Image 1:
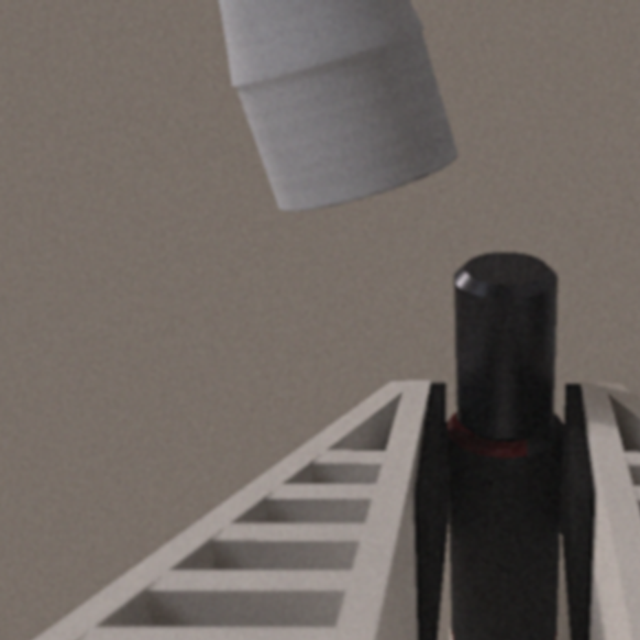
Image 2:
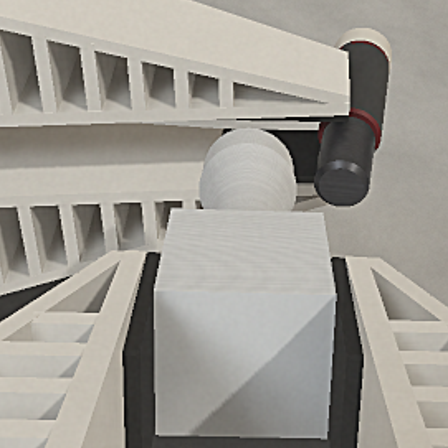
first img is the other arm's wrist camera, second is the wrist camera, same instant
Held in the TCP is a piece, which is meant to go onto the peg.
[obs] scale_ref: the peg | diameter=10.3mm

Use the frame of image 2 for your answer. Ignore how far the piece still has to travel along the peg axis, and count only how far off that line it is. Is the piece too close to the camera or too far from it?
Too close
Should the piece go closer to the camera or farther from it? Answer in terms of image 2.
Farther
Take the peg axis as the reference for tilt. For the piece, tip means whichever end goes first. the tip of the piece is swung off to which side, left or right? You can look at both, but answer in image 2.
left
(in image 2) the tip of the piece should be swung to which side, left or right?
right
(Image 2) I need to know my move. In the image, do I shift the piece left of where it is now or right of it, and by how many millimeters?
Right of it, 16.5 mm
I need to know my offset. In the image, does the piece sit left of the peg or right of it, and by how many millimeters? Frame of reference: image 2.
Left of it, 16.5 mm
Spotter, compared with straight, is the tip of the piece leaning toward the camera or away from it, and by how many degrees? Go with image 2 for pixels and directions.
Away from the camera, 17°
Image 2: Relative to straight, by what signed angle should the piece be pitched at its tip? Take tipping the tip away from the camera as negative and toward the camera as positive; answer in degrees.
+17°
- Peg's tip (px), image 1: (506, 267)
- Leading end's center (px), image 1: (369, 182)
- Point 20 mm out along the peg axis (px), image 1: (507, 59)
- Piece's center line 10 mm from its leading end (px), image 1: (329, 59)
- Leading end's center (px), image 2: (248, 171)
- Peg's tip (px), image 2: (341, 187)
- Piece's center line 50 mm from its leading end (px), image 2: (245, 291)
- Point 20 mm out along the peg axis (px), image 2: (330, 253)
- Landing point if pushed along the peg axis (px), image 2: (260, 129)
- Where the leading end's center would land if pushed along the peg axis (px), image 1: (378, 333)
